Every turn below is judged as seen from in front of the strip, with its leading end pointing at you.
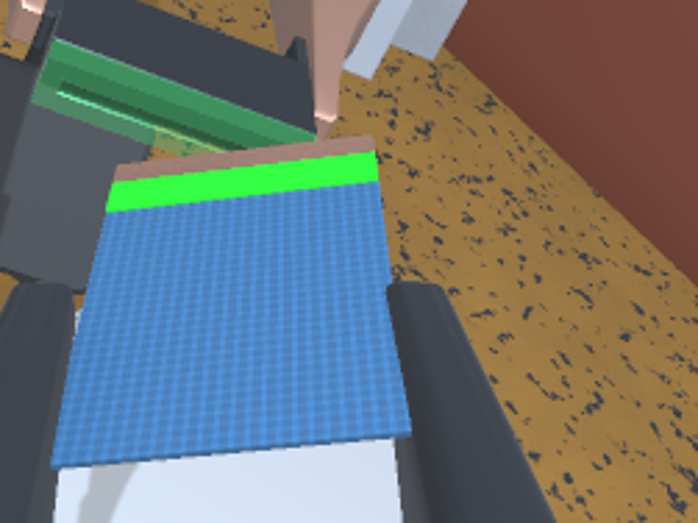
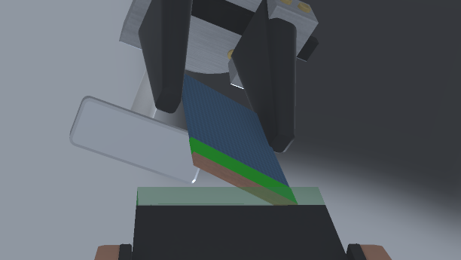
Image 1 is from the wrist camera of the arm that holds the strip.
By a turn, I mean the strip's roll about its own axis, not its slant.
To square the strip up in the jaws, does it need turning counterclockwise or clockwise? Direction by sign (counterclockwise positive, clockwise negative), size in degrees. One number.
9

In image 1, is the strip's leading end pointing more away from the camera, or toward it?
away
